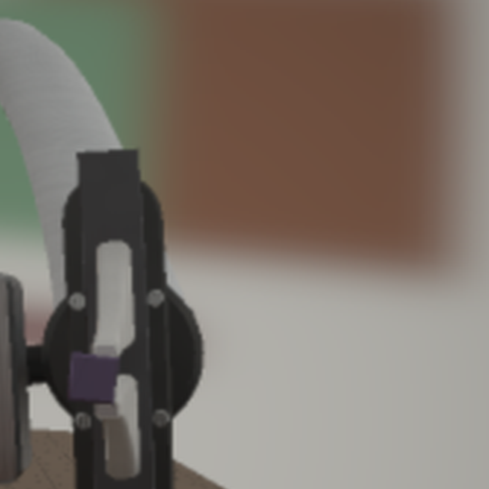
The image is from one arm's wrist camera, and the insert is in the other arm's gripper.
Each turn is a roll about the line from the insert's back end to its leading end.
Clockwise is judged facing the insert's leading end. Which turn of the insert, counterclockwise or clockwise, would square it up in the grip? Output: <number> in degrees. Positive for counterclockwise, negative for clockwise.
9
